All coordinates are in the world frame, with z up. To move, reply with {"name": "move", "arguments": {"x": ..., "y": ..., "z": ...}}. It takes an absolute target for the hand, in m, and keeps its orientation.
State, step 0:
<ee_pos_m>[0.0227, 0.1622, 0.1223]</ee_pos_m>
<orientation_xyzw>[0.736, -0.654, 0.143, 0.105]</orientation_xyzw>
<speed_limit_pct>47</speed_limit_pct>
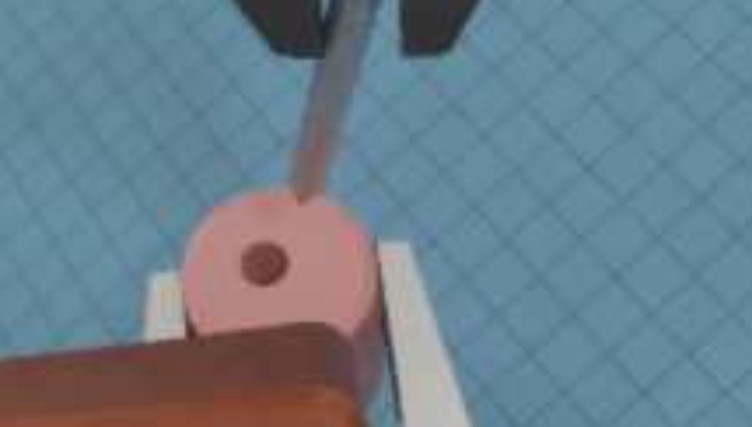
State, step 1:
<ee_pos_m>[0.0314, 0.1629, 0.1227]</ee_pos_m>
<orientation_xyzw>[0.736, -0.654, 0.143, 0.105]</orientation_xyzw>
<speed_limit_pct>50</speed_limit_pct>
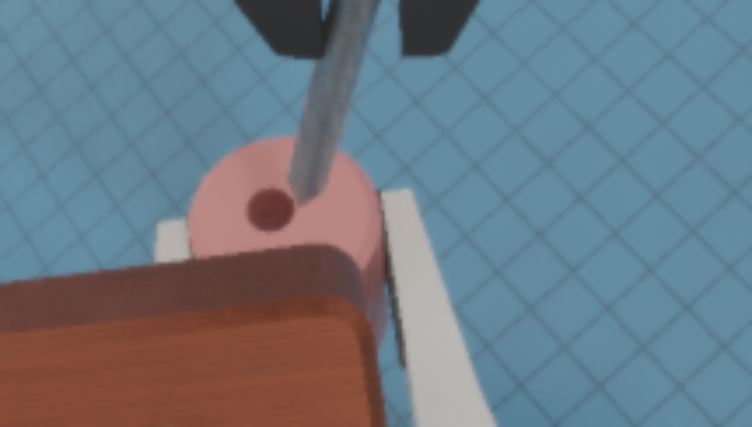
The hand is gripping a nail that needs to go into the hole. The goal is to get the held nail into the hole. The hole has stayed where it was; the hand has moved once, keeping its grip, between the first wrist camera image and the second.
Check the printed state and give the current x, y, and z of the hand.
[0.0314, 0.1629, 0.1227]
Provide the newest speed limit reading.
50%
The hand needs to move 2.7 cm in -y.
{"name": "move", "arguments": {"x": 0.0314, "y": 0.1359, "z": 0.1227}}
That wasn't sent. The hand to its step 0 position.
{"name": "move", "arguments": {"x": 0.0227, "y": 0.1622, "z": 0.1223}}
